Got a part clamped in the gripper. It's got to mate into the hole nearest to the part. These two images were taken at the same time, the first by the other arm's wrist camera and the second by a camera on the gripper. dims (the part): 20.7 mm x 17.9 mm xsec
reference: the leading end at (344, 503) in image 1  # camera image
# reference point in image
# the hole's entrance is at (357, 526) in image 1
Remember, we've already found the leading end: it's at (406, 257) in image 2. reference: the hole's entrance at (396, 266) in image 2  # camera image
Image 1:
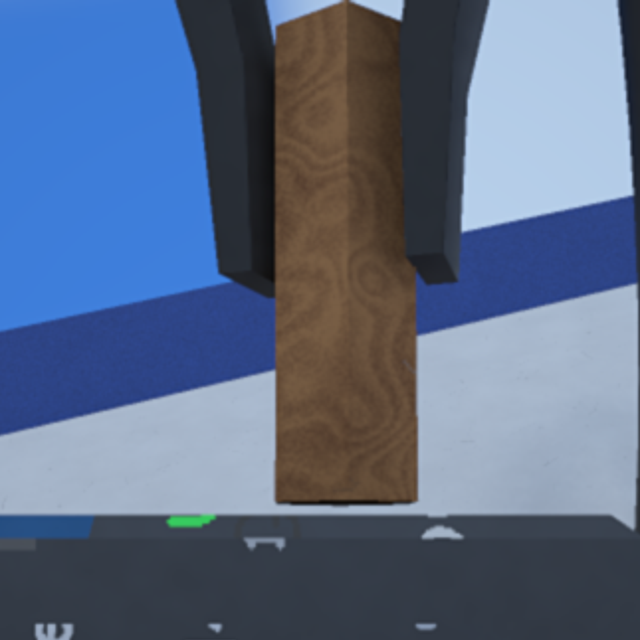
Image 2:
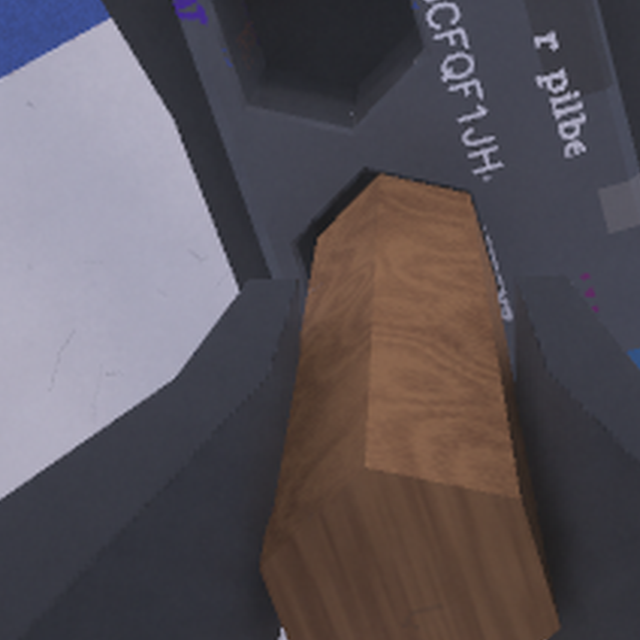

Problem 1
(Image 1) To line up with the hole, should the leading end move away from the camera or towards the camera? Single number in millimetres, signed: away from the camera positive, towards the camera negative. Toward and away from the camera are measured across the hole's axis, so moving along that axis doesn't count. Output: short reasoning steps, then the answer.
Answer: Image 1: leading end at (344, 503), hole at (357, 526)
Image 2: leading end at (406, 257), hole at (396, 266)
Let g be the gap along the axis, d the offset away from image 1's camera, and s the offset to the right in image 1
s ≈ -1.7 mm
In image 1 it looks 3.1 mm out along the axis: 1.0 g - 0.01 d = 3.1
In image 2 it looks -1.0 mm out along the axis: 0.37 g + 0.9 d + 0.22 s = -1.0
Solving: g = 3.1 mm, d = -2.0 mm
Answer: 2.0
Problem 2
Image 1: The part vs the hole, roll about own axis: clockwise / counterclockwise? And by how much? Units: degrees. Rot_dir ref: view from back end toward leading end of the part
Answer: 0°
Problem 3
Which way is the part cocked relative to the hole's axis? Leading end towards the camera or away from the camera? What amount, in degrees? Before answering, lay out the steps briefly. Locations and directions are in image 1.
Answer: Leading end at (344, 503)
50 mm back along its center line: (342, 136)
If it were straight, that would be at (342, 136)
The difference has a component of 0.0 px away from the camera
At about 3.58 px/mm, that's 0.0 / 3.58 = 0.0 mm
Its back end leans asin(0.0 / 50) = 0° that way
Answer: 0°
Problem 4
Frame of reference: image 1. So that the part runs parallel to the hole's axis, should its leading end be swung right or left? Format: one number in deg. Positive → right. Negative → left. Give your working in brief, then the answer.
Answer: Leading end at (344, 503)
50 mm back along its center line: (342, 136)
If it were straight, that would be at (342, 136)
The difference has a component of 0.1 px left
At about 7.38 px/mm, that's 0.1 / 7.38 = 0.0 mm
Its back end leans asin(0.0 / 50) = 0° that way
Answer: 0
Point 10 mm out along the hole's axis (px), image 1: (356, 452)
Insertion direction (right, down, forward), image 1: [0.00, 1.00, -0.08]
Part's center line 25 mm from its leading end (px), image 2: (407, 353)
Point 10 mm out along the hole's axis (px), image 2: (396, 300)
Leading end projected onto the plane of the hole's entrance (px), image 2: (406, 247)
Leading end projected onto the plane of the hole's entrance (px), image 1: (344, 526)
